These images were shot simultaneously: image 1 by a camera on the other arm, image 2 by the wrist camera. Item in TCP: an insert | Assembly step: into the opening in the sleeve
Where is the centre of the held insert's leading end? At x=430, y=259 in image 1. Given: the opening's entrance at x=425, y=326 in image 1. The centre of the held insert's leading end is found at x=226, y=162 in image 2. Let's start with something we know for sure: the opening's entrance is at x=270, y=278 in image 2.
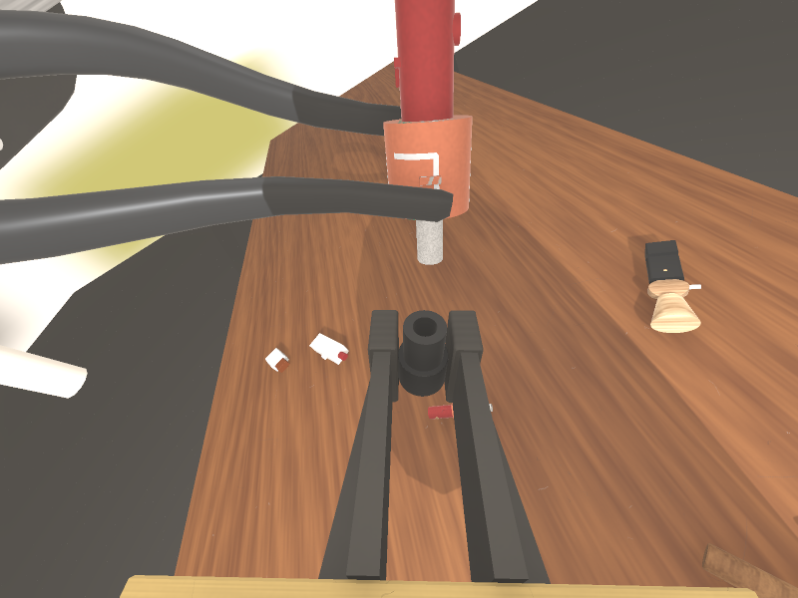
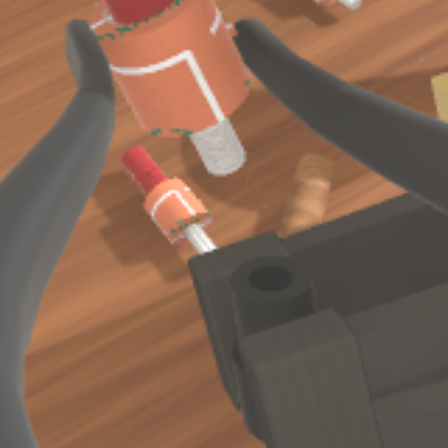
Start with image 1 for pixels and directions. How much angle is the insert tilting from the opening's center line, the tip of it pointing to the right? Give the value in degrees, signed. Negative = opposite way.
5

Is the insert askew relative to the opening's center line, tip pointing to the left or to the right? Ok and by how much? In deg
Right, 5°

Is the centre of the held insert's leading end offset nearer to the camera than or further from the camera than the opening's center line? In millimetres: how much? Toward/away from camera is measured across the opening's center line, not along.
Further, 3 mm

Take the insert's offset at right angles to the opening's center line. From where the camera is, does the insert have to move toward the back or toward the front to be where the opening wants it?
front

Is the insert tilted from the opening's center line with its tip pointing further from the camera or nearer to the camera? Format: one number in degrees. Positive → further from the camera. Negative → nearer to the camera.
-16
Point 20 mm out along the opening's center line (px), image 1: x=429, y=267
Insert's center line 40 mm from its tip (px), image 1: x=425, y=28
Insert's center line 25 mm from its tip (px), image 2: x=151, y=16
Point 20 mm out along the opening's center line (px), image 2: x=250, y=154
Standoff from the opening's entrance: 19 mm
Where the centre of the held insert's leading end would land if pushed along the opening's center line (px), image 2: x=246, y=282
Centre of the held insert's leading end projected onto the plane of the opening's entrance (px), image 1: x=426, y=316
